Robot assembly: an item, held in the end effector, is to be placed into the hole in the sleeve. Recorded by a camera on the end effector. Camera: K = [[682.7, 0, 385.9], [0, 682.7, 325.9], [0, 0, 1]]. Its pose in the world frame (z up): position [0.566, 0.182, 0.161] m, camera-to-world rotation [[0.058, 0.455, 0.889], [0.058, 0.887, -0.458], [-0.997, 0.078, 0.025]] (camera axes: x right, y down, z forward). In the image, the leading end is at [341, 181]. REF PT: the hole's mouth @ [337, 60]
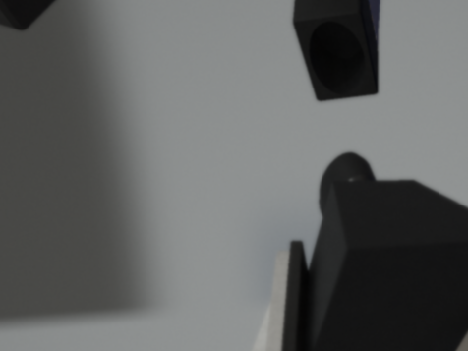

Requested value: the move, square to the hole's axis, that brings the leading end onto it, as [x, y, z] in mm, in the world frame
[-7.5, -0.3, 0.4]
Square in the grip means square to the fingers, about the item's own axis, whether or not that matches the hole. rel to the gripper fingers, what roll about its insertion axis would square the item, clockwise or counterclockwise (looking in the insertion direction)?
counterclockwise
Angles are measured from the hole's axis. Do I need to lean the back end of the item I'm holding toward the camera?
No.
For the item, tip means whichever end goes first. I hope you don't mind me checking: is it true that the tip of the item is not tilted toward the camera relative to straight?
Yes
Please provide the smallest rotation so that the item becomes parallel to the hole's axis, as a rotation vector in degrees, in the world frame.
[18, 1, -2]
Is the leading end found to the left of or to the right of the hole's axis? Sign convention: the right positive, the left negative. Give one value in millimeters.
1.5
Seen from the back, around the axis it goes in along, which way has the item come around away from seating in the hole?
Clockwise
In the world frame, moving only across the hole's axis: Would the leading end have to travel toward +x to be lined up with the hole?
No
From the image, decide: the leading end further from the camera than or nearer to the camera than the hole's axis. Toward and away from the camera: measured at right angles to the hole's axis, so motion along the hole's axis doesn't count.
Further
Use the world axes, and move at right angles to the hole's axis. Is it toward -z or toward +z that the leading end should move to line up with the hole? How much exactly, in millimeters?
0.4 mm +z
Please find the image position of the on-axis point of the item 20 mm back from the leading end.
[374, 263]
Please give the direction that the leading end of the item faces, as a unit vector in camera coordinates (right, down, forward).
[-0.31, -0.81, 0.50]
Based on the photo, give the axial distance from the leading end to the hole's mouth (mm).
23.8
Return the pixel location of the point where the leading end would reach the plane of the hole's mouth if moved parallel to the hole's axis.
[344, 90]
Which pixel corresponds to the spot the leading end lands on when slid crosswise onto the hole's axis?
[334, 152]
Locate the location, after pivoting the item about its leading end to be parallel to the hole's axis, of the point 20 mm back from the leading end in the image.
[338, 271]
